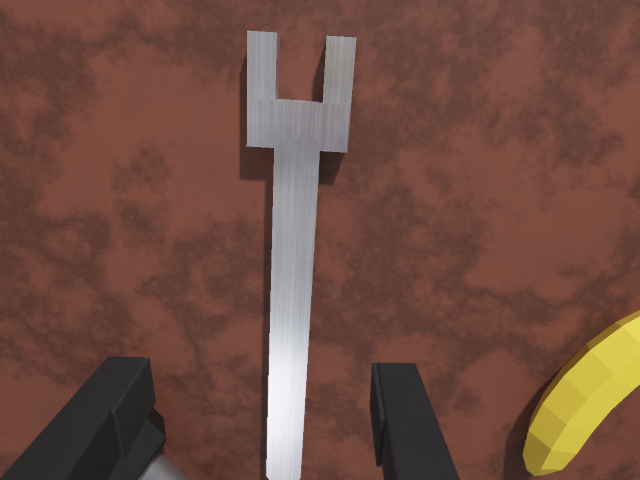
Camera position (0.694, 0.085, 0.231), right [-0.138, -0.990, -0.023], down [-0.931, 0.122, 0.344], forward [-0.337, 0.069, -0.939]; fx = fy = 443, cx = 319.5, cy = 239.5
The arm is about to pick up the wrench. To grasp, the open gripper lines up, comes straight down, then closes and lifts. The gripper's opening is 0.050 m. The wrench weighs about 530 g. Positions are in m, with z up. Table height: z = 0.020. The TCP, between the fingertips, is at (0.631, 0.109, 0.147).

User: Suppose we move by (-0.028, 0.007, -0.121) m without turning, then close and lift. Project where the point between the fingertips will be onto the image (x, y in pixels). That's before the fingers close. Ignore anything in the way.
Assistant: (292, 275)

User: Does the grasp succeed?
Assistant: Yes.

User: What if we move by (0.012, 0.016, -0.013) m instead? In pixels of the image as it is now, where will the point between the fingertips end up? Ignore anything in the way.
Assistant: (197, 316)

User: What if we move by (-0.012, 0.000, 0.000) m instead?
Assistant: (270, 422)

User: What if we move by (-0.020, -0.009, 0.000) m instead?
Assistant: (313, 447)
